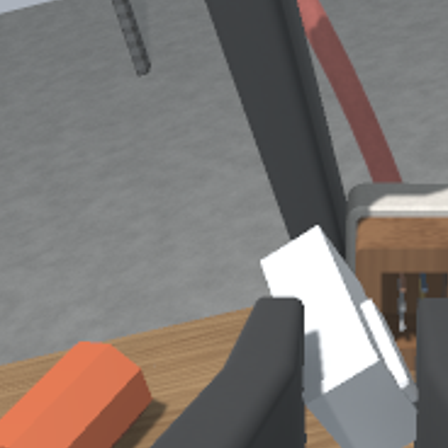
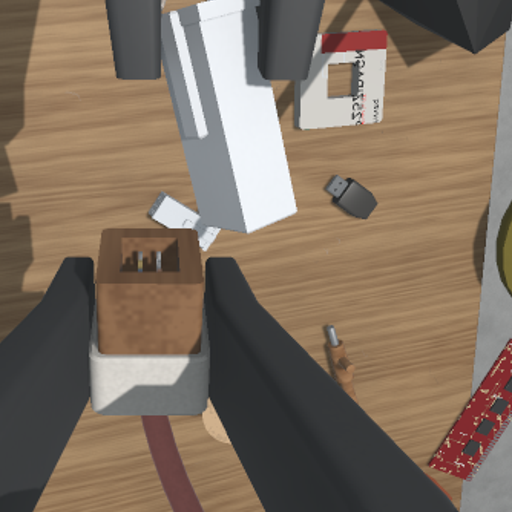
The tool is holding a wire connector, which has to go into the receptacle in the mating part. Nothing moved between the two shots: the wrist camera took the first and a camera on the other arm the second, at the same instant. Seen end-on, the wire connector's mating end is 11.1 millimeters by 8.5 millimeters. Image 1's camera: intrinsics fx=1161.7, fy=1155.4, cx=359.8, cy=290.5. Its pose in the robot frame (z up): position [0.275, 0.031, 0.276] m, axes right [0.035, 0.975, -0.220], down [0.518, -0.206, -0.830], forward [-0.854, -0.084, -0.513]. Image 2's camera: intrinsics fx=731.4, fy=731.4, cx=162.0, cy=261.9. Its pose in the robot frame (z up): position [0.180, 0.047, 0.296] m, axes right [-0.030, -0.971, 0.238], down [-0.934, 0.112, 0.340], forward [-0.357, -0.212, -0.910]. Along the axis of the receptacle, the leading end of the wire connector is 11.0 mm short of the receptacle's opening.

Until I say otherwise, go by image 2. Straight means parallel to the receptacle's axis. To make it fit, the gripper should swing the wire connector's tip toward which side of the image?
Left
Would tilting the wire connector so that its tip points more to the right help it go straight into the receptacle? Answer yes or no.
no
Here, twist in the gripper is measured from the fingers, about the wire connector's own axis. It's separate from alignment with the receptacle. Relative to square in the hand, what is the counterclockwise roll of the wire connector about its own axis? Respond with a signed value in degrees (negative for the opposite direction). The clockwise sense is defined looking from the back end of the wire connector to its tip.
29.2
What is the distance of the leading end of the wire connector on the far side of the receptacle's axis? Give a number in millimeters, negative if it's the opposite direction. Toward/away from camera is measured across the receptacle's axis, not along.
-10
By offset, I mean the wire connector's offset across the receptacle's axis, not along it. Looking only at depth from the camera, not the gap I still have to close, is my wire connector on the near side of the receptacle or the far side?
It's on the near side.
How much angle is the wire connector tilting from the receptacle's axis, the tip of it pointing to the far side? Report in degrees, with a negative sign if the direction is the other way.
-10.0
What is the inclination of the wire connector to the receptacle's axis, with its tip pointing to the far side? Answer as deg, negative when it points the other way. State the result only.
-10.0
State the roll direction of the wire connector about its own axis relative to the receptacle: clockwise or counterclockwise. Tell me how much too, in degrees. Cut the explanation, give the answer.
counterclockwise, 30.6°
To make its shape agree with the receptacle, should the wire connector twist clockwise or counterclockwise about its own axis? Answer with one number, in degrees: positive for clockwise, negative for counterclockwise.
30.6
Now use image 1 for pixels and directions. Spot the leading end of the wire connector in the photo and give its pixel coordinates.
(310, 271)
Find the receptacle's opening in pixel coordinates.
(413, 310)
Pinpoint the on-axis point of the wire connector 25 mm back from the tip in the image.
(360, 393)
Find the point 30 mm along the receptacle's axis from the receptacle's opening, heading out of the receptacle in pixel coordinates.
(424, 419)
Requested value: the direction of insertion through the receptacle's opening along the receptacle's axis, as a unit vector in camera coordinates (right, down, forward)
[0.00, -0.40, 0.92]
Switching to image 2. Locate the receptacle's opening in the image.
(149, 254)
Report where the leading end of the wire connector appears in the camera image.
(248, 220)
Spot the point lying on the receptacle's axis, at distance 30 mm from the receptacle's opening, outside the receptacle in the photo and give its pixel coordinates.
(150, 63)
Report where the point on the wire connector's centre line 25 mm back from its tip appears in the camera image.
(207, 37)
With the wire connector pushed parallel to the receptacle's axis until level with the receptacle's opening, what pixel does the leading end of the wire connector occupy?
(243, 288)
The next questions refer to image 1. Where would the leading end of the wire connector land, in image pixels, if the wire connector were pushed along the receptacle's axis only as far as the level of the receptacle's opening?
(314, 239)
